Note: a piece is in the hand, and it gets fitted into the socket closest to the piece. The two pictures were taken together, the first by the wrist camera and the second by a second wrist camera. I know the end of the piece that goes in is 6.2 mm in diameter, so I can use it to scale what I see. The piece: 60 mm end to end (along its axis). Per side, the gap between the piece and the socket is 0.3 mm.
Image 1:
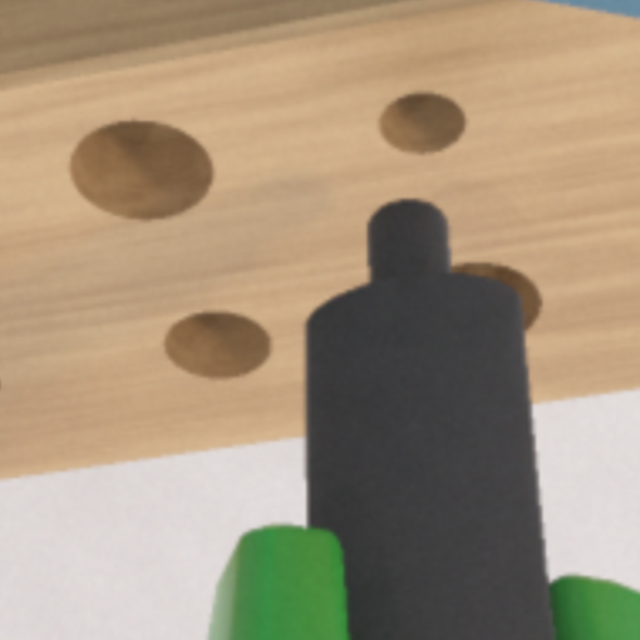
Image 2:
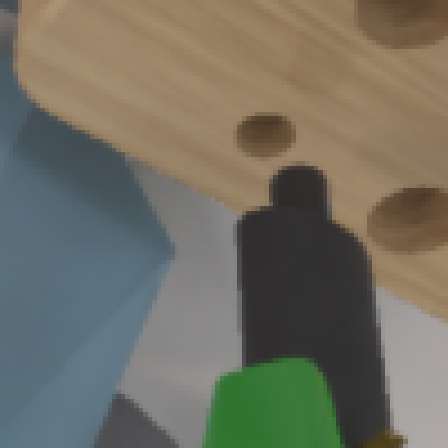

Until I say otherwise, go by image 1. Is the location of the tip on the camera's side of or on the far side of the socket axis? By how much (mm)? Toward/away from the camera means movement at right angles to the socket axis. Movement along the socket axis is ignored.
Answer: 2.7 mm to the far side

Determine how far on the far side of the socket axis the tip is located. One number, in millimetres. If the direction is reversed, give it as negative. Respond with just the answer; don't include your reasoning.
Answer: 2.7

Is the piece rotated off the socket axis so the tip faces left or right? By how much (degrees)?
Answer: 1 degree left
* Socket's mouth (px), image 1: (422, 123)
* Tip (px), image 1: (407, 225)
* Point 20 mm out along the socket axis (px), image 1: (431, 324)
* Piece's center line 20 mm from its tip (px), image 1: (418, 439)
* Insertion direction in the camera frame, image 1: [0.01, -0.76, 0.65]
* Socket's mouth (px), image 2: (265, 136)
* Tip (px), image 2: (298, 184)
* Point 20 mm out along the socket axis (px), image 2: (276, 277)
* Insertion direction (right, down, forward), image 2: [-0.02, -0.74, 0.67]
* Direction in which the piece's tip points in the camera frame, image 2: [-0.02, -0.73, 0.68]
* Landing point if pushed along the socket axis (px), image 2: (293, 130)
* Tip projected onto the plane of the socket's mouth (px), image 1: (404, 149)

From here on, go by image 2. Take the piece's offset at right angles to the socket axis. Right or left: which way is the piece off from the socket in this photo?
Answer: It's off to the right.

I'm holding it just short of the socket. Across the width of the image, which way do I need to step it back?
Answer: To the left.

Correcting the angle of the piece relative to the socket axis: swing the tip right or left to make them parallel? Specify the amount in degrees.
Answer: 0 degrees
